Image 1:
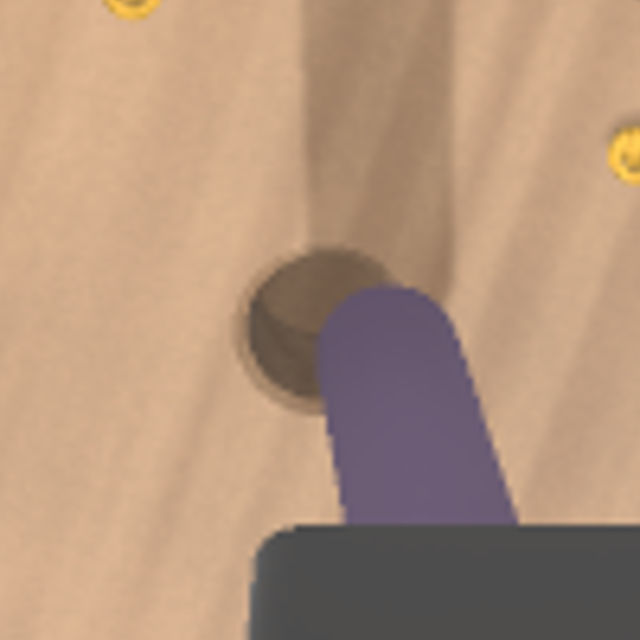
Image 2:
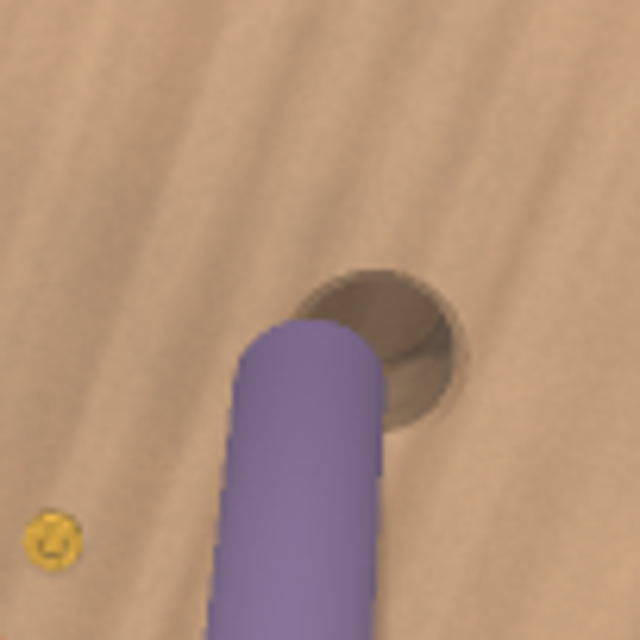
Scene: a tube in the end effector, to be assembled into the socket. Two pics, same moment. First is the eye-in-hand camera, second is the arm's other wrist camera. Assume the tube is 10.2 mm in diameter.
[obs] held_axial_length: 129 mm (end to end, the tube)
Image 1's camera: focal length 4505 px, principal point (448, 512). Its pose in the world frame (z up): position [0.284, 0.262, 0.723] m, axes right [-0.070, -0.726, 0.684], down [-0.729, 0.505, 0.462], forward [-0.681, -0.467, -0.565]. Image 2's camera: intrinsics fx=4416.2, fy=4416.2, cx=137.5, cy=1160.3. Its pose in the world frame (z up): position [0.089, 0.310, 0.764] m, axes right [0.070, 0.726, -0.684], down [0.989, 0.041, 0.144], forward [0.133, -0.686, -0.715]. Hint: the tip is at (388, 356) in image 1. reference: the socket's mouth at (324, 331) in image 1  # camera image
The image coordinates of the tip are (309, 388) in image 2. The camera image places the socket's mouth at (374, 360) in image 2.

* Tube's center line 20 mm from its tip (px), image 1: (405, 423)
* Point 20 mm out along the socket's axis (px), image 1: (324, 427)
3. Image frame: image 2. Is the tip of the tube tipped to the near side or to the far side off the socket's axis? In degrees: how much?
6° to the near side
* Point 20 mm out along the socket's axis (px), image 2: (380, 466)
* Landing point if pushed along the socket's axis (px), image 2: (308, 360)
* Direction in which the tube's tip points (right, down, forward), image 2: [0.07, -0.59, 0.81]
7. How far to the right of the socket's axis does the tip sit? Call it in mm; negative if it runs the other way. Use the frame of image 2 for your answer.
-4
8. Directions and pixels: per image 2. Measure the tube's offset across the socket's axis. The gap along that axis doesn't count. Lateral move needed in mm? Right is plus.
4 mm
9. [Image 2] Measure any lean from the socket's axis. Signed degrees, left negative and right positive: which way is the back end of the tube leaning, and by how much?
-3°
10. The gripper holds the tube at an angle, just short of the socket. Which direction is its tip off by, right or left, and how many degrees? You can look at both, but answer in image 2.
Right, 3 degrees
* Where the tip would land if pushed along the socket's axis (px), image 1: (387, 330)
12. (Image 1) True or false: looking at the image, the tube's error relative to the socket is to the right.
True
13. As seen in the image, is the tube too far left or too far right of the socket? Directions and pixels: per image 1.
Too far right
